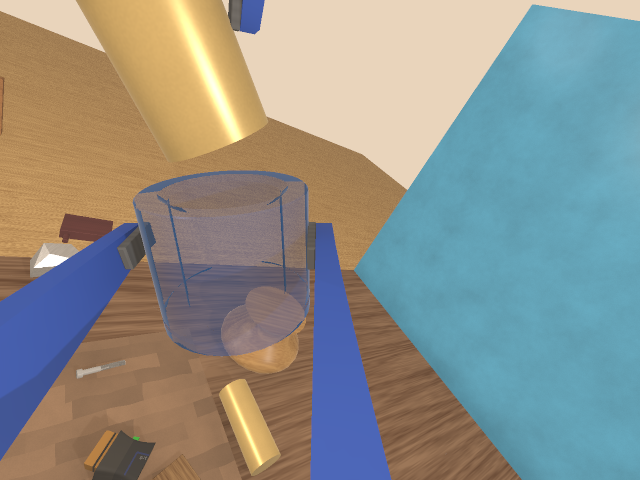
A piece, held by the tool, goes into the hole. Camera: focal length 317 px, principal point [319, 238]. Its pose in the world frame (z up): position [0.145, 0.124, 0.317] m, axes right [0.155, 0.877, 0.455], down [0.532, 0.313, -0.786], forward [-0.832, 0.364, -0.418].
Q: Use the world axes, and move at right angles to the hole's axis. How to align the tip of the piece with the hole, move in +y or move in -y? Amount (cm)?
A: 0.05 cm +y
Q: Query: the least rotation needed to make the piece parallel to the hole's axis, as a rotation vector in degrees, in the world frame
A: [-18, -2, -4]
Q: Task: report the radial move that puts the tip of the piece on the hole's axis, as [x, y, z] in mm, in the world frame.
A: [4.7, 0.5, 1.0]
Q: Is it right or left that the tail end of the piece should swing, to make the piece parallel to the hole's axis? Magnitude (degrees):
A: 19° right
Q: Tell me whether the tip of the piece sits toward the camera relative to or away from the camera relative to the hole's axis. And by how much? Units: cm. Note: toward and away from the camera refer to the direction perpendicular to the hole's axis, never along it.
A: 0.49 cm away
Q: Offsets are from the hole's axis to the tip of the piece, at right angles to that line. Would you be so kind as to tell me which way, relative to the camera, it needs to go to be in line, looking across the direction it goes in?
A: Toward the camera
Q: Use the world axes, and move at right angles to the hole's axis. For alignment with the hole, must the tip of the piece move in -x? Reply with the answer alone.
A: No
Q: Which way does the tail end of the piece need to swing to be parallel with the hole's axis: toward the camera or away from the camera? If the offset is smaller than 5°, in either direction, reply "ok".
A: ok
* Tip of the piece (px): [218, 139]
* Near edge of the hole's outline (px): [227, 205]
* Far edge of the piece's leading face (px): [217, 133]
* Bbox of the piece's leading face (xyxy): [167, 120, 268, 162]
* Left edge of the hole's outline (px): [166, 192]
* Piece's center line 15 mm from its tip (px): [191, 82]
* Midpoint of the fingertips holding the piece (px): [144, 6]
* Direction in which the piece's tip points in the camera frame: [0.30, 0.82, 0.49]
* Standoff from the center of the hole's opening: 1.26 cm
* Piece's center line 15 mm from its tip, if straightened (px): [211, 79]
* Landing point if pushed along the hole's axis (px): [224, 184]
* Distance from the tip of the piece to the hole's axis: 0.49 cm
